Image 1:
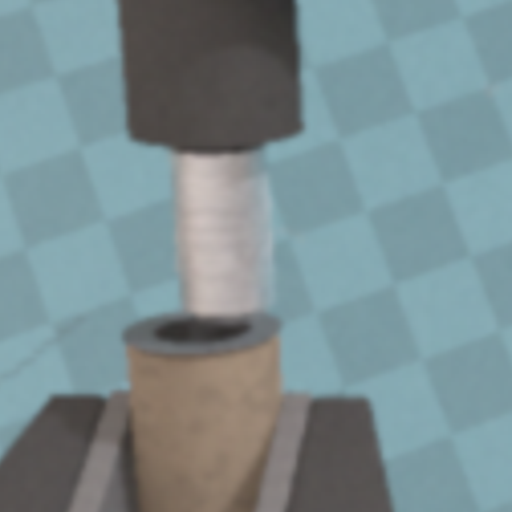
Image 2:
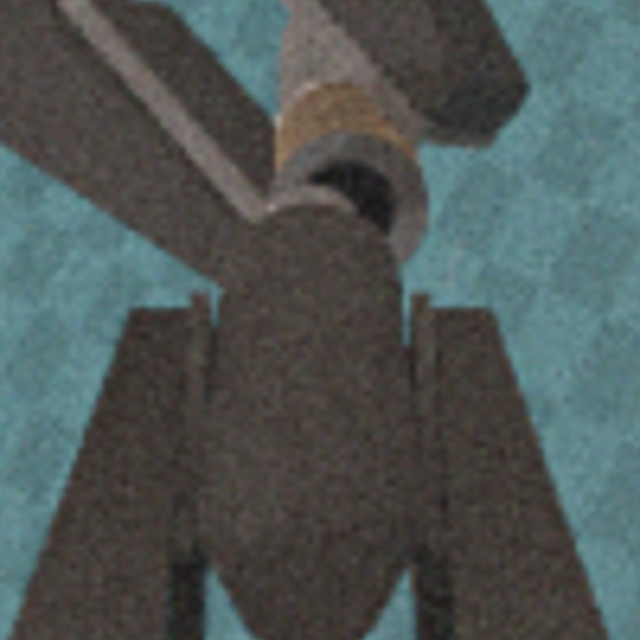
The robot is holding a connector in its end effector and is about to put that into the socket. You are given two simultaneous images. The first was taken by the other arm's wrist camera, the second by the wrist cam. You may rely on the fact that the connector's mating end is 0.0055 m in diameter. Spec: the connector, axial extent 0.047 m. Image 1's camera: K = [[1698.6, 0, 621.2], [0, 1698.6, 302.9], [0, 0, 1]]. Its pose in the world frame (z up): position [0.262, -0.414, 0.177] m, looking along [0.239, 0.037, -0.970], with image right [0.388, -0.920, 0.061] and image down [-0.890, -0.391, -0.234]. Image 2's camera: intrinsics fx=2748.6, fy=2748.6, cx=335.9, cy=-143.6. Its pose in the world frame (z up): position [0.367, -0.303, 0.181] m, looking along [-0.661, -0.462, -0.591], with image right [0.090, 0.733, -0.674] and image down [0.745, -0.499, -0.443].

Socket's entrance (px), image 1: (202, 330)
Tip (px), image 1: (228, 315)
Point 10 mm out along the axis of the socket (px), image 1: (191, 167)
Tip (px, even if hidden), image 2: (311, 225)
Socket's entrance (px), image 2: (348, 208)
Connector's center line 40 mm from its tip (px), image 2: (310, 515)
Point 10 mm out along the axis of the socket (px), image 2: (351, 265)
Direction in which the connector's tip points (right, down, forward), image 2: [-0.01, -0.19, 0.98]
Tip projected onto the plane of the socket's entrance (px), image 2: (311, 218)
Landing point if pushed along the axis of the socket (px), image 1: (230, 336)

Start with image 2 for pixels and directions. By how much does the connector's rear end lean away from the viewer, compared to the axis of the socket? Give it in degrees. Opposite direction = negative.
0

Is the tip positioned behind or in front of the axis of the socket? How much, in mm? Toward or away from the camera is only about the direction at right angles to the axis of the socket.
Behind, 0.6 mm

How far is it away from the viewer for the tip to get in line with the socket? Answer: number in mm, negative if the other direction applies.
-0.6

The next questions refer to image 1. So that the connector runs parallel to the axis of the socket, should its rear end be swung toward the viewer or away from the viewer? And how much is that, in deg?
0°
